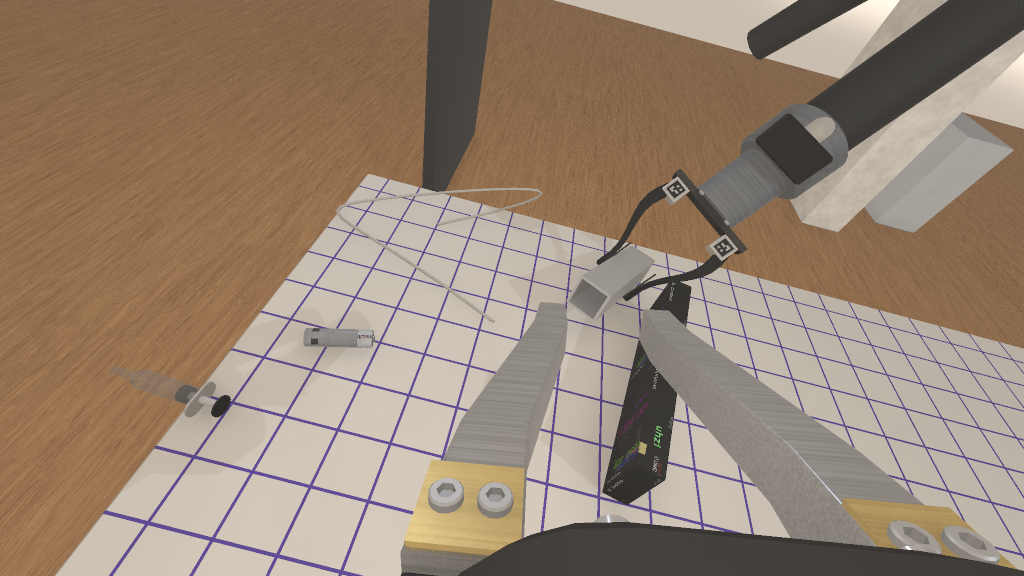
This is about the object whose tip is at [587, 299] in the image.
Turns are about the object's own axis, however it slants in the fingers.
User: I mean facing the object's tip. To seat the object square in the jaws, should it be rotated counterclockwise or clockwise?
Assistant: Clockwise
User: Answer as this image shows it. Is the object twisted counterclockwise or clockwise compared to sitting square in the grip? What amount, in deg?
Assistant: 19° counterclockwise
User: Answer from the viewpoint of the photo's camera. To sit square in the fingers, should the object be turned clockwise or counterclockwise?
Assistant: Clockwise
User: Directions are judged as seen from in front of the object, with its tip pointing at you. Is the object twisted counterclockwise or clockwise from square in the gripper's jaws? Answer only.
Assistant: Counterclockwise
